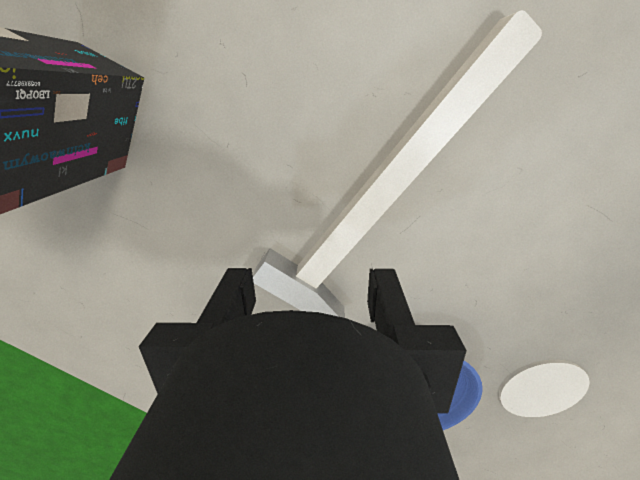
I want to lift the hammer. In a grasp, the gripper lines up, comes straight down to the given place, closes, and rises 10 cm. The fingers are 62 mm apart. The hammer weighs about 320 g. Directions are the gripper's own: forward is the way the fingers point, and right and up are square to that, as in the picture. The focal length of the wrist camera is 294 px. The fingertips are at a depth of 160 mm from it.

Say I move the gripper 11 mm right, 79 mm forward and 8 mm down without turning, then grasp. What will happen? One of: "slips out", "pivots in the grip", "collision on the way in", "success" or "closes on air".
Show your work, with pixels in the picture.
Open fingertips: (291, 235) and (369, 235)
Their height above the table: 4 mm
Way in: clear.
The fingers overlap it by 12 mm from their tips.
Width at the pads: 36 mm
Once gripped, the pads press on it head-on.
Weight: about 320 g
Center of mass: (307, 272), 41 mm horizontally from the middle of where it's gripped
The pads can hold that.
Answer: success

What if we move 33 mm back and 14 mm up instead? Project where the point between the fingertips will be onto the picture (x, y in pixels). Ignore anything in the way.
(305, 304)

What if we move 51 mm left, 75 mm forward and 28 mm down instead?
(255, 258)

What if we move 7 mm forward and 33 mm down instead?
(313, 321)

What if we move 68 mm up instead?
(306, 156)

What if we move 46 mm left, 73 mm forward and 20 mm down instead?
(259, 251)

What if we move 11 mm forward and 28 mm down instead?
(313, 312)

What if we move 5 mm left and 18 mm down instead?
(303, 311)

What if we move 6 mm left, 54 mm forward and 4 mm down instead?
(307, 244)
